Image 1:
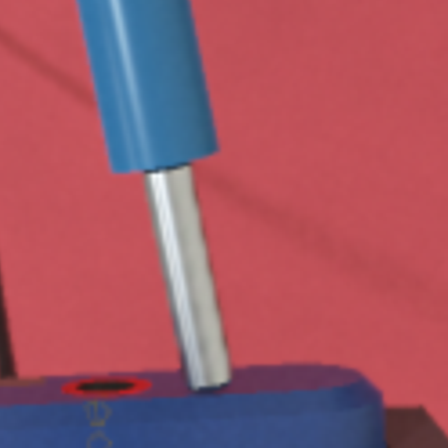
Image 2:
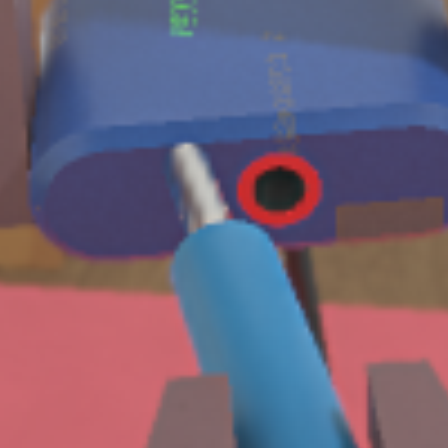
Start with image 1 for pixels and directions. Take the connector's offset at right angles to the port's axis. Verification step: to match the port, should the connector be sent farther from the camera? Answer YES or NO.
YES
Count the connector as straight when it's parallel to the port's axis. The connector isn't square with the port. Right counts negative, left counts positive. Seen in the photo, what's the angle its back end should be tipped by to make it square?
-8°
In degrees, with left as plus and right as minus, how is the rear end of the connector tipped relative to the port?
+8°
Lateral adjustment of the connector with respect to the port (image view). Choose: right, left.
Left
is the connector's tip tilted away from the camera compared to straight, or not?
yes
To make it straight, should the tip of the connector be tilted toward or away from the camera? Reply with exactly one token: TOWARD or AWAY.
TOWARD
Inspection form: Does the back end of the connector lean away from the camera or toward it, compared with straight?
The back end leans 2° toward the camera.
